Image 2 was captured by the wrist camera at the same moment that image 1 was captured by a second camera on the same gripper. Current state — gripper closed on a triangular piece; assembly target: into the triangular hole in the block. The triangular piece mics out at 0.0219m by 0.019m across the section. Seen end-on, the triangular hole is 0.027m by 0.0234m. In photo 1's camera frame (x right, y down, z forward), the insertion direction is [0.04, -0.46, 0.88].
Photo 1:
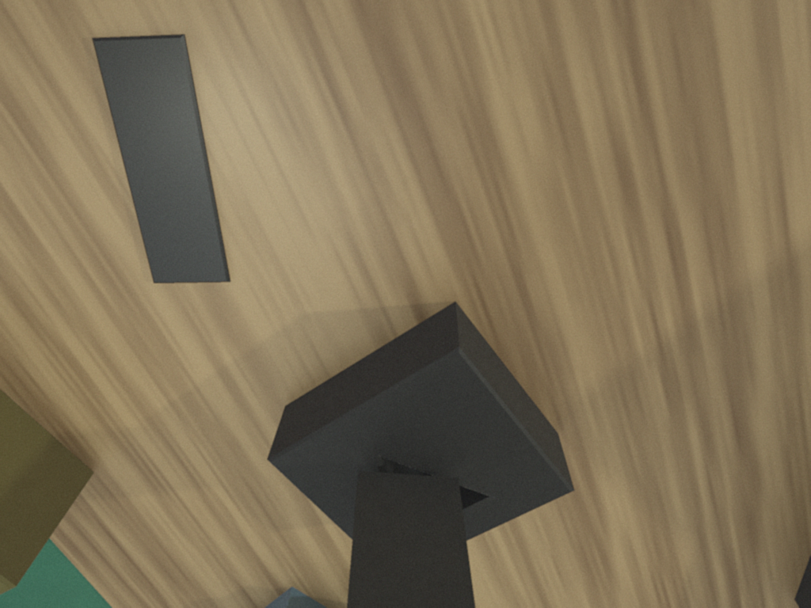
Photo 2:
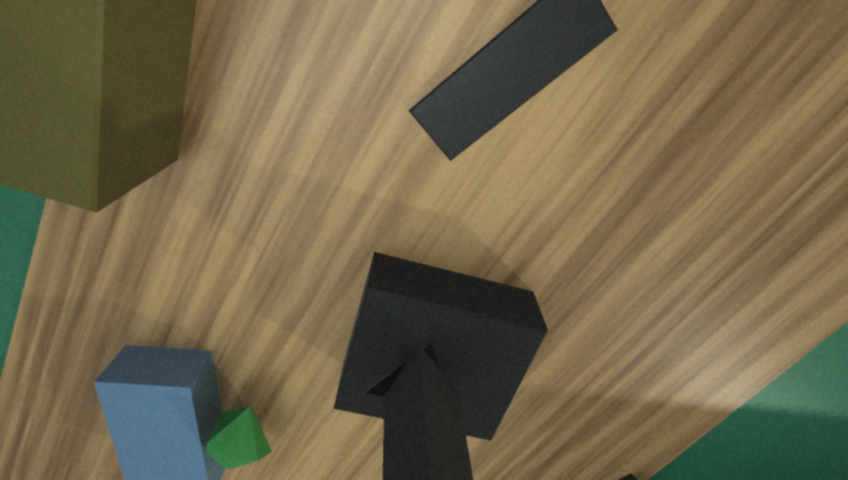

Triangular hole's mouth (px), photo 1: [422, 503]
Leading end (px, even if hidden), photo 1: [405, 493]
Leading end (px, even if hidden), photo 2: [420, 375]
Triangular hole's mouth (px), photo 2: [414, 386]
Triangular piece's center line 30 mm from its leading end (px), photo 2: [427, 470]
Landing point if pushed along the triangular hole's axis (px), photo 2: [420, 370]
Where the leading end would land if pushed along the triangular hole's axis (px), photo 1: [405, 485]

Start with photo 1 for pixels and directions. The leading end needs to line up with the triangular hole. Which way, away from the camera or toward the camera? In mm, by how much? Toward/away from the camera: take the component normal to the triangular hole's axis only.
Away, 5.1 mm

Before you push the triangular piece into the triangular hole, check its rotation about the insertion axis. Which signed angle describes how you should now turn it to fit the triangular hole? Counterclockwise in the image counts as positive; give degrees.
-18°

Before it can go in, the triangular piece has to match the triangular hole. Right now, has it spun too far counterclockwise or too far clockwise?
counterclockwise

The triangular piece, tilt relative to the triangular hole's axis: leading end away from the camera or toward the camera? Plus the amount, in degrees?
Away, 2°

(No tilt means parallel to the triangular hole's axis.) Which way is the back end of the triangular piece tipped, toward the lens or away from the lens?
Toward the lens

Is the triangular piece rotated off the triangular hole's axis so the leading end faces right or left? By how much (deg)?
Left, 3°

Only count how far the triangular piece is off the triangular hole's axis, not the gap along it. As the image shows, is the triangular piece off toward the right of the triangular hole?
No

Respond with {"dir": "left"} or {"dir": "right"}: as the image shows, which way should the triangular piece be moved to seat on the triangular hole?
{"dir": "right"}

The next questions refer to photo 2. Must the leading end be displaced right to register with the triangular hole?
No

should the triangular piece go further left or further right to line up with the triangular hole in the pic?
further left
